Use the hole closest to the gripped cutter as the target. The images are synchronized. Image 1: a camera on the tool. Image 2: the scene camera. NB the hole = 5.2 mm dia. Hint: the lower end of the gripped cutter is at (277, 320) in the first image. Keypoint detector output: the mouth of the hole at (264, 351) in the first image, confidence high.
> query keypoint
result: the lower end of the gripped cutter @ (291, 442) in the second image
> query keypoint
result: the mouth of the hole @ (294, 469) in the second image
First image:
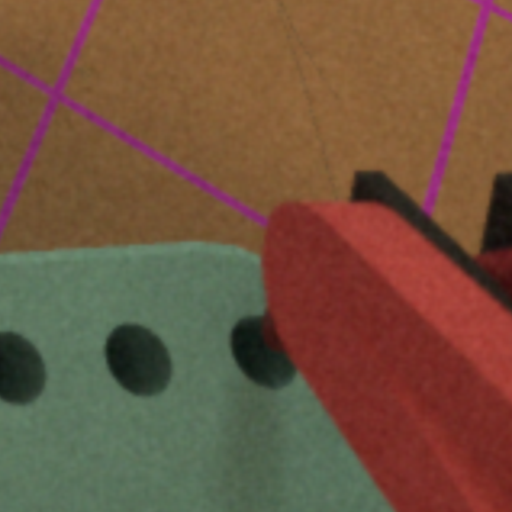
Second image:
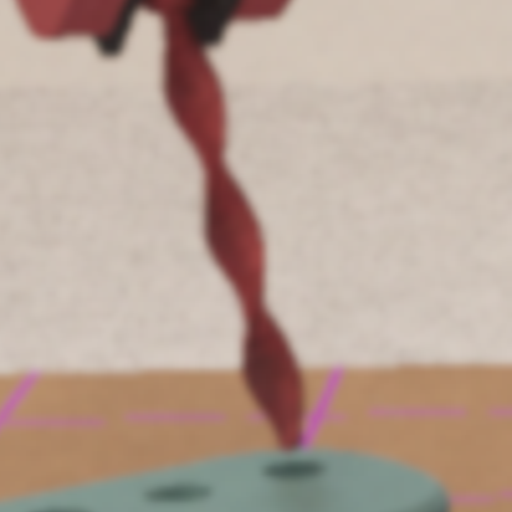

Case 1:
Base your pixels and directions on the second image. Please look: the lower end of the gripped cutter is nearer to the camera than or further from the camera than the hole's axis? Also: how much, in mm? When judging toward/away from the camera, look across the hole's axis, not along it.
Further, 2.3 mm
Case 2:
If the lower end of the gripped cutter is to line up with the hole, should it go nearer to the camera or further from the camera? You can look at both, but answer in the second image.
Nearer
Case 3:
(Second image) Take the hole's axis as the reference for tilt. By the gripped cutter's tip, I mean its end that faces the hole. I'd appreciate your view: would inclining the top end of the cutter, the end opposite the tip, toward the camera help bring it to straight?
No
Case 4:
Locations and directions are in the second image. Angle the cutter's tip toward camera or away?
toward
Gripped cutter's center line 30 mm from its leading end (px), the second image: (190, 81)
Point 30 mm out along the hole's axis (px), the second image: (266, 92)
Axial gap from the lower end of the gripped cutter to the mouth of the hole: 1.6 mm
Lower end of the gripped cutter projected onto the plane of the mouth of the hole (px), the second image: (292, 462)
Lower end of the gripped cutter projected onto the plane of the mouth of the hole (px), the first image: (267, 321)
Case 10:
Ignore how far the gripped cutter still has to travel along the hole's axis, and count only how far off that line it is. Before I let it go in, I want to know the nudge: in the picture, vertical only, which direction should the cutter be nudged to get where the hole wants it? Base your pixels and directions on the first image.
Down
